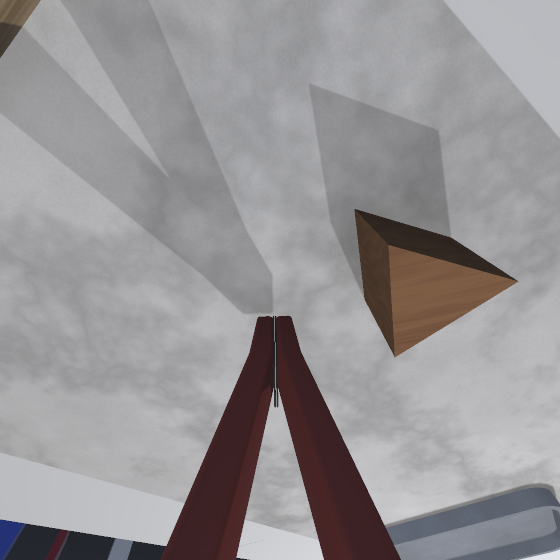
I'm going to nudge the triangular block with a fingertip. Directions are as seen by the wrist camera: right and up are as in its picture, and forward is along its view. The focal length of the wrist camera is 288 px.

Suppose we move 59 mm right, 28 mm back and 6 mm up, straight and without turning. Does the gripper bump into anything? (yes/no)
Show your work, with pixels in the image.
Path of the gripper's tip: [274, 336] to [460, 333]
Height above the table: 13 mm to 37 mm
After 33 mm, a finger hits the triangular block at [393, 333].
Answer: yes

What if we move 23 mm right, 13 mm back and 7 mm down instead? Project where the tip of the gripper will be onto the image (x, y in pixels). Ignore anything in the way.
[337, 360]

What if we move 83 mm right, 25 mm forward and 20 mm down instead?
[441, 366]
